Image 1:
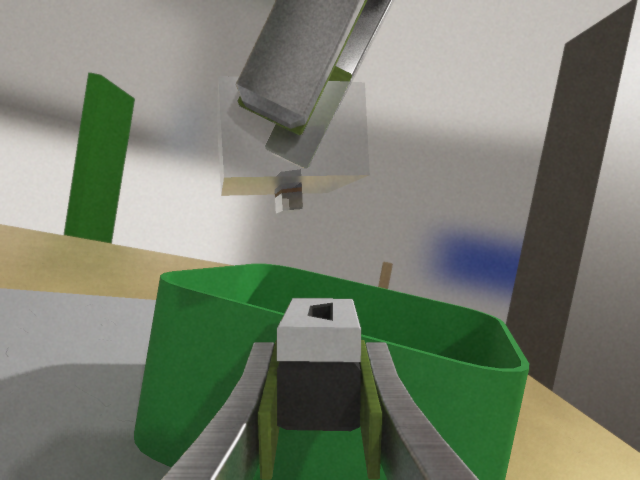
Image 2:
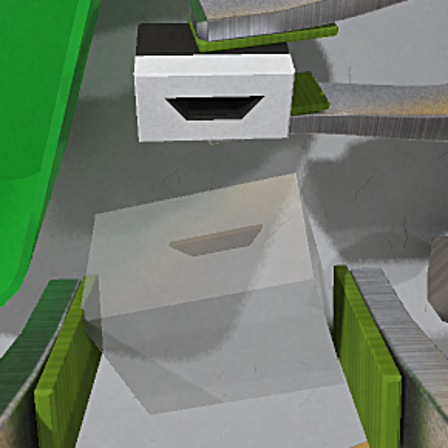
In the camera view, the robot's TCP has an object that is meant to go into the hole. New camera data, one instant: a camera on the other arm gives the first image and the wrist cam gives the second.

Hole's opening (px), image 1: [320, 310]
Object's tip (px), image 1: [287, 211]
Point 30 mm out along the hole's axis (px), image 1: [321, 194]
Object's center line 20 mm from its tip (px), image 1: [283, 134]
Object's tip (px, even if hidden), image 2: [217, 222]
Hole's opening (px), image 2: [214, 108]
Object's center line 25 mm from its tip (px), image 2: [221, 341]
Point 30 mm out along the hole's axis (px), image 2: [223, 207]
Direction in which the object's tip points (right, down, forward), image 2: [-0.04, -0.64, 0.77]
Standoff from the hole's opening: 25.6 mm
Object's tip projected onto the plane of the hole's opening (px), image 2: [211, 139]
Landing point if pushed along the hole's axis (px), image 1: [287, 309]

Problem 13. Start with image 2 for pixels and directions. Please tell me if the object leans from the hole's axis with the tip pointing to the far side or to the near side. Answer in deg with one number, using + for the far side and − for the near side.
-3

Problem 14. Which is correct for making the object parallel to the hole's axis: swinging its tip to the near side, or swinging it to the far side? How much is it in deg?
Far side, 3°

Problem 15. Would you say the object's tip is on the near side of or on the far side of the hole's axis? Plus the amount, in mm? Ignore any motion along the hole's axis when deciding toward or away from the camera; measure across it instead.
Far side, 8.7 mm

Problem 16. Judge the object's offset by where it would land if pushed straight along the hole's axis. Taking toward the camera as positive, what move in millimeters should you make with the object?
8.7 mm

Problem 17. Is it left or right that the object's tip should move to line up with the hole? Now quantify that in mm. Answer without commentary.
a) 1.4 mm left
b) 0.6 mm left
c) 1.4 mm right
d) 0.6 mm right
c

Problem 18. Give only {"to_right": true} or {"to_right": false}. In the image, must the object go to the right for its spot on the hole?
{"to_right": true}

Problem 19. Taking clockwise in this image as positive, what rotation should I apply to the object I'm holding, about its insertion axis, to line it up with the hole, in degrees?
+16°

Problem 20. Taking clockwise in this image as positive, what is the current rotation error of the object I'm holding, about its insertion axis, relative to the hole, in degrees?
-16°

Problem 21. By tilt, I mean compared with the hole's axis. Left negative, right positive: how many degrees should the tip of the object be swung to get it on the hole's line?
-2°

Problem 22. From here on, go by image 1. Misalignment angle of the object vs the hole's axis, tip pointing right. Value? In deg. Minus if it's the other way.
3

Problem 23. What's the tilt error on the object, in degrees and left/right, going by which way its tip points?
3° right

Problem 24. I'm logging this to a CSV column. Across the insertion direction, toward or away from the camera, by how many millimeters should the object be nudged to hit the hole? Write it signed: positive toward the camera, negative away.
1.3

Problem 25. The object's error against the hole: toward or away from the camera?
Away
